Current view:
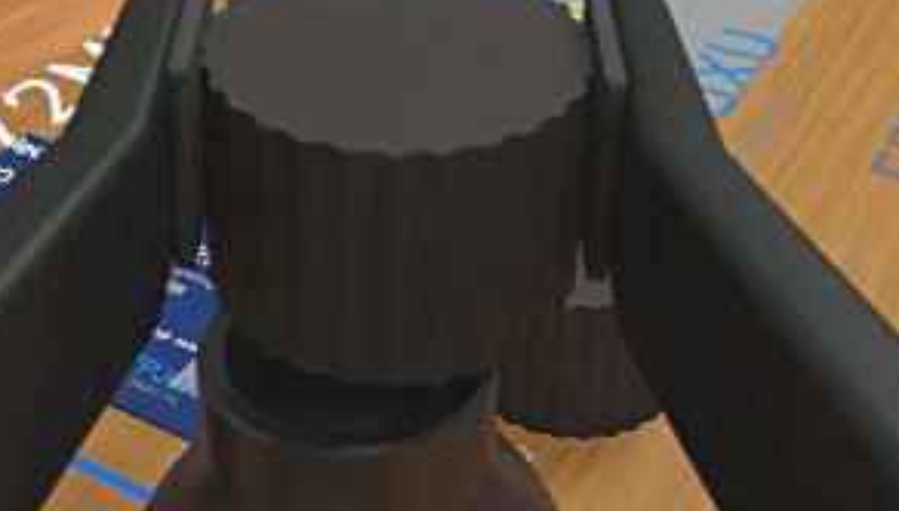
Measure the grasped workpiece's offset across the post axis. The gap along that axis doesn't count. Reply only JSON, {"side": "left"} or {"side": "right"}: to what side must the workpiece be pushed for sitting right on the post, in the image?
{"side": "left"}
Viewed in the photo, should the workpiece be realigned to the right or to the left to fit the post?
Left
